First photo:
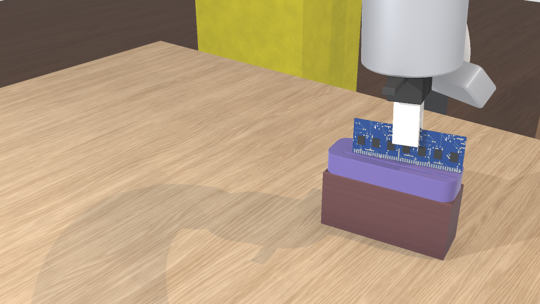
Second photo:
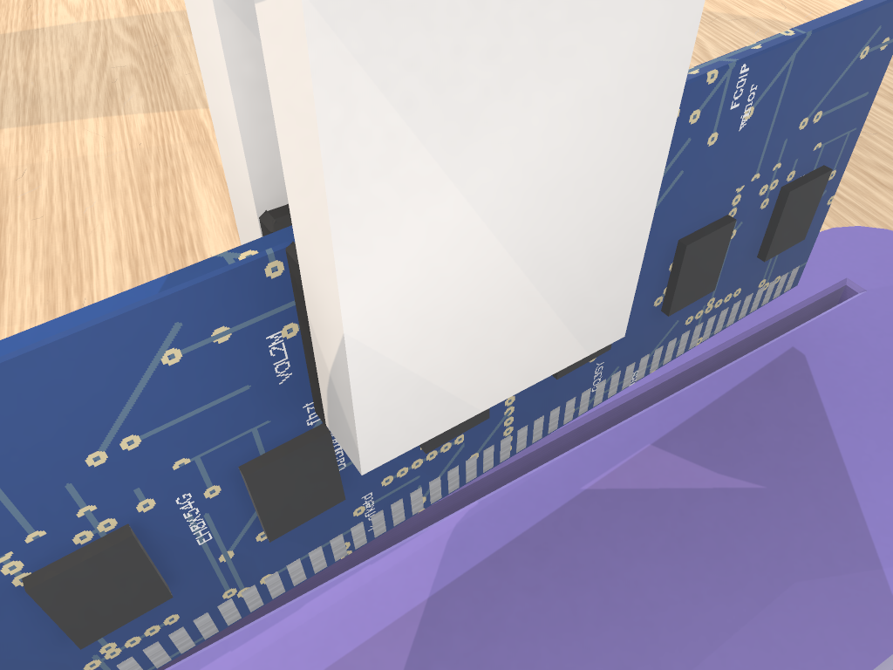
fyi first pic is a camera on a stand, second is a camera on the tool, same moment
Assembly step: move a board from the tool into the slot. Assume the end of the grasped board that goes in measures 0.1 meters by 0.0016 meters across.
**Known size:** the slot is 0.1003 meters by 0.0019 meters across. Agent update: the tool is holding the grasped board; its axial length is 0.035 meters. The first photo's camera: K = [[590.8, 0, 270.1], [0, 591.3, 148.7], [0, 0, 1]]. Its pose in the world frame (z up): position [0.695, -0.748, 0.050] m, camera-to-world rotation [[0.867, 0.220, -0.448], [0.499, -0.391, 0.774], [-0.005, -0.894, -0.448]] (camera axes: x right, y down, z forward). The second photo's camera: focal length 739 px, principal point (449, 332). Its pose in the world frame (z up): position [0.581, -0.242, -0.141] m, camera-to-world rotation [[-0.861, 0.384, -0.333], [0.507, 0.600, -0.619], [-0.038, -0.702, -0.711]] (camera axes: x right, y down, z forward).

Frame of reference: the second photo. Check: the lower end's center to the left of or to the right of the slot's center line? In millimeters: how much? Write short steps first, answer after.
Lower end at (449, 486), slot at (527, 460)
Gap along the axis ≈ 4.2 mm
Pushed straight in, it lands at (450, 510)
Its miss has a component of 76.9 px left
Scale that way ≈ 9.84 px/mm
Offset = 76.9 / 9.84 = 7.8 mm
So: Left, 7.8 mm
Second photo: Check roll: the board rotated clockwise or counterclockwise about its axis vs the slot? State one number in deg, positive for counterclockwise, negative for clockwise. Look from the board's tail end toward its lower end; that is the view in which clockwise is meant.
+4
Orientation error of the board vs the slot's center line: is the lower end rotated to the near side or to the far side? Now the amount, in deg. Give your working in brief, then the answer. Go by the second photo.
If it were straight, the board would be seen about 33° from end-on
It's seen about 33° from end-on
Its tail end leans 33 - 33 = 0°
So: 0°
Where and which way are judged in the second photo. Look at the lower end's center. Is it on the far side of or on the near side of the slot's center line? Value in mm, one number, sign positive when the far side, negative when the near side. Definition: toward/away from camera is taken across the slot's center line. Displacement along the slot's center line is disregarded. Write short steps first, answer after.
The second photo: lower end at (449, 486), slot at (527, 460)
The first photo: lower end at (405, 162), slot at (393, 164)
Let g be the gap along the axis, d the offset away from the second photo's camera, and s the offset to the right in the second photo
s ≈ -7.8 mm
In the second photo it looks -3.1 mm out along the axis: 0.57 g + 0.82 d + 0.07 s = -3.1
In the first photo it looks 2.8 mm out along the axis: 0.89 g - 0.3 d + 0.35 s = 2.8
Solving: g = 4.2 mm, d = -6.0 mm
So: -6.0
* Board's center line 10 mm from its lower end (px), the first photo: (406, 152)
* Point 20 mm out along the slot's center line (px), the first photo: (395, 144)
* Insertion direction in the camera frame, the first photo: [0.00, 0.89, 0.45]
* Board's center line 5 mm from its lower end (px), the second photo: (447, 456)
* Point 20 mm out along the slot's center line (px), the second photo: (536, 324)
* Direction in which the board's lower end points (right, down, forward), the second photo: [0.02, 0.70, 0.71]
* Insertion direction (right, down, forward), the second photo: [0.04, 0.70, 0.71]
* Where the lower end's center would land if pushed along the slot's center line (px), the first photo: (404, 166)
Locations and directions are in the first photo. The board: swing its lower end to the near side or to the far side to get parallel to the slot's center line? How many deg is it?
0°
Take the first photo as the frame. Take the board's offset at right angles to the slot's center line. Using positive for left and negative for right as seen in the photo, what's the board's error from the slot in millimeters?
-9.7 mm
